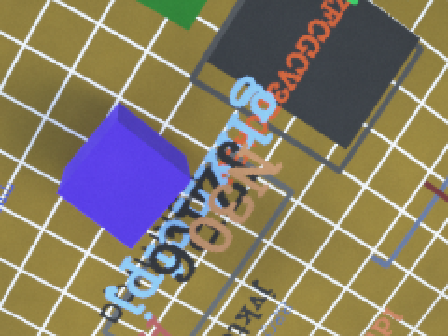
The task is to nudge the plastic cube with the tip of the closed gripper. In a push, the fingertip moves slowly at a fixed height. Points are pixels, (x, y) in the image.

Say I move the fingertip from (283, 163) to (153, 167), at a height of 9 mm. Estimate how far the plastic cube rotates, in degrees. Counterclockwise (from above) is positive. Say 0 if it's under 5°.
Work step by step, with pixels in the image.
In the image, it goes mostly left.
The center of mass is at (124, 173). Projected to the push's height, it's at (124, 168).
The push's line passes through the center of mass.
Pushing left, through the center of mass, slides it with almost no turn.
Answer: 0
